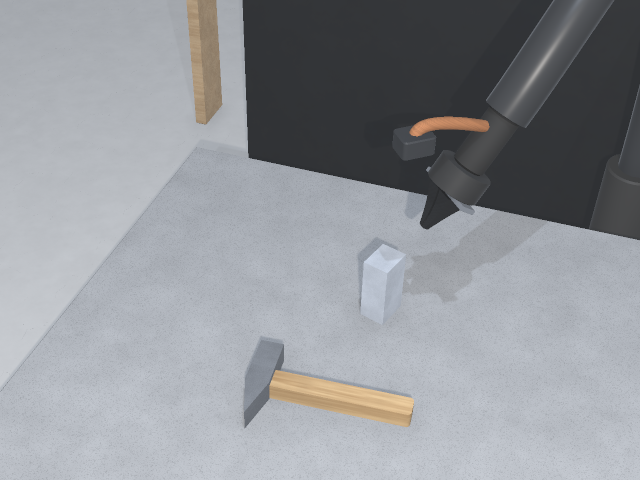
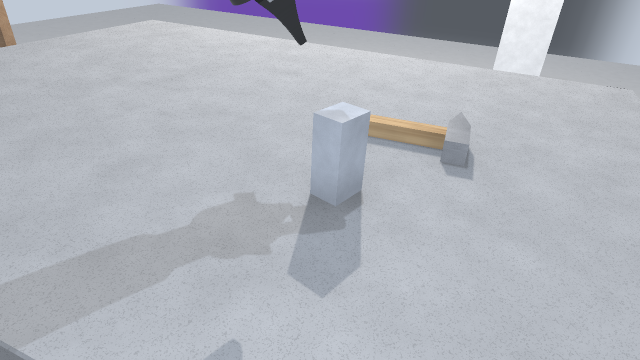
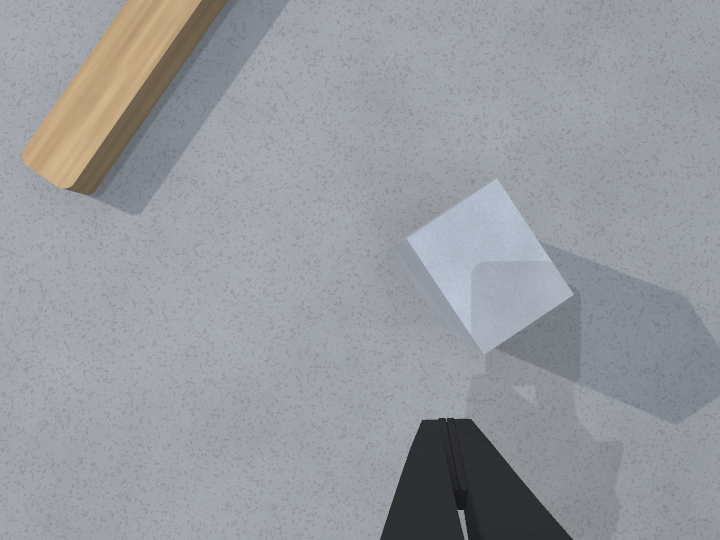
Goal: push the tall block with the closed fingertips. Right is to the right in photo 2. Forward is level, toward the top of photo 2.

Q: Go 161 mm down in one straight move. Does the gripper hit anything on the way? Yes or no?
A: Yes
